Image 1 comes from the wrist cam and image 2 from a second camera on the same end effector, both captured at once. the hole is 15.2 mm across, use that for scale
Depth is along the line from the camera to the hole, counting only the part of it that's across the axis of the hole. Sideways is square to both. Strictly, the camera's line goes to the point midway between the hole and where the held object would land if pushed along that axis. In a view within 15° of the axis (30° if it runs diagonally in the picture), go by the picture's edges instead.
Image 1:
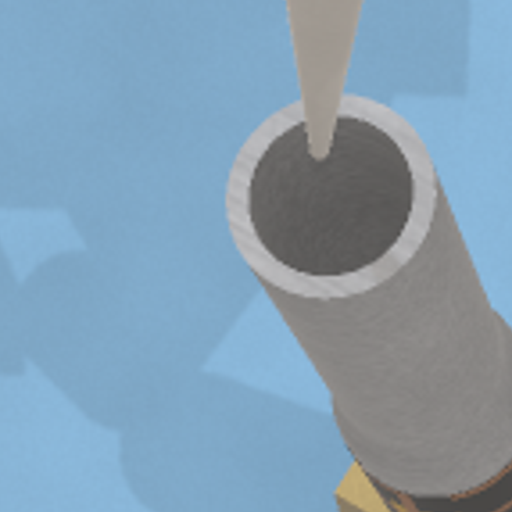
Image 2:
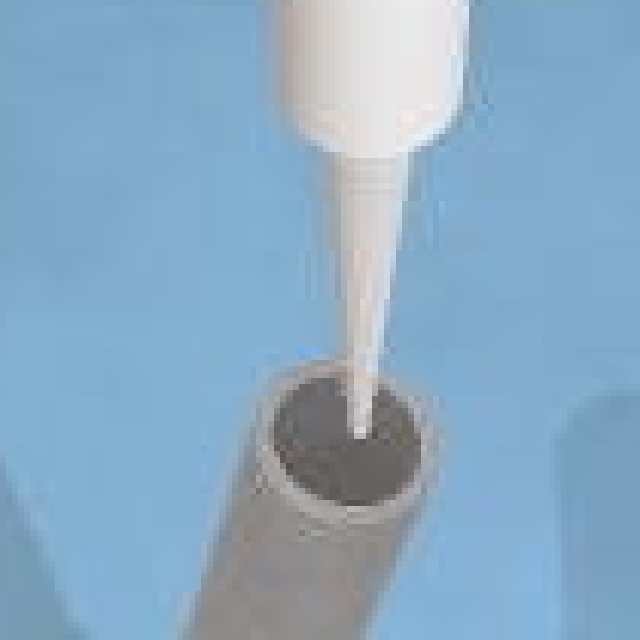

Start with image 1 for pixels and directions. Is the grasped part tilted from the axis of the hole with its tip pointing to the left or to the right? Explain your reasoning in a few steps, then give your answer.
Tip at (319, 149)
30 mm back along its center line: (323, 16)
If it were straight, that would be at (255, 23)
The difference has a component of 63.8 px to the right
At about 12.59 px/mm, that's 63.8 / 12.59 = 5.1 mm
Its rear end leans asin(5.1 / 30) = 10° that way, so its tip points to the left
Answer: left

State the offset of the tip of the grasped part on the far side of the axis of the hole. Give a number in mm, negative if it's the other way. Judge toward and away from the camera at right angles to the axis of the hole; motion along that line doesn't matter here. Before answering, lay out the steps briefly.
Image 1: tip at (319, 149), hole at (330, 195)
Image 2: tip at (358, 430), hole at (347, 439)
Let g be the gap along the axis, d the offset away from image 1's camera, and s the offset to the right in image 1
s ≈ 1.0 mm
In image 1 it looks 4.0 mm out along the axis: 0.36 g + 0.93 d = 4.0
In image 2 it looks 1.2 mm out along the axis: 0.54 g - 0.61 d - 0.58 s = 1.2
Solving: g = 5.7 mm, d = 2.1 mm
Answer: 2.1
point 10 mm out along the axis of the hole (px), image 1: (311, 158)
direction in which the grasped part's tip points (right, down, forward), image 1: [-0.02, 0.19, 0.98]
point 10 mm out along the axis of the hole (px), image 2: (366, 387)
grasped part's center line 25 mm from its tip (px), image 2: (362, 289)
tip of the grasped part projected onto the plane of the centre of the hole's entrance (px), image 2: (347, 459)
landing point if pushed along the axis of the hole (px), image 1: (330, 171)

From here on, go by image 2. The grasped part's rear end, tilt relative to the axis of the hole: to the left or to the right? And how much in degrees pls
10 deg left

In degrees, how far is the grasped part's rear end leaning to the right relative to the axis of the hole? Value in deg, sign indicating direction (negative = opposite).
-10
